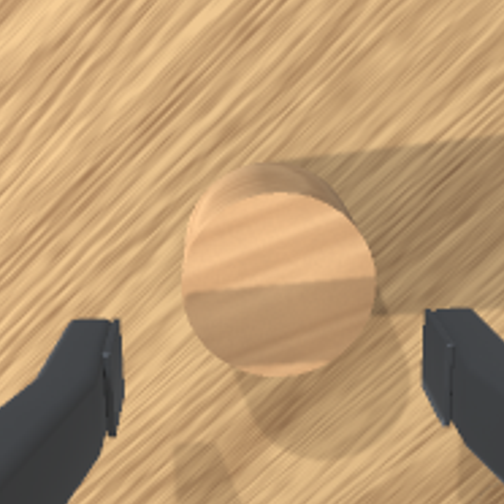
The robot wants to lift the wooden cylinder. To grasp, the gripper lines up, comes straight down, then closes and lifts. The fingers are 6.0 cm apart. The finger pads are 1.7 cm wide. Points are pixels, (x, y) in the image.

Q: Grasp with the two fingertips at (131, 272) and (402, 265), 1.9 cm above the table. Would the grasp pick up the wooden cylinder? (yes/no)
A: yes
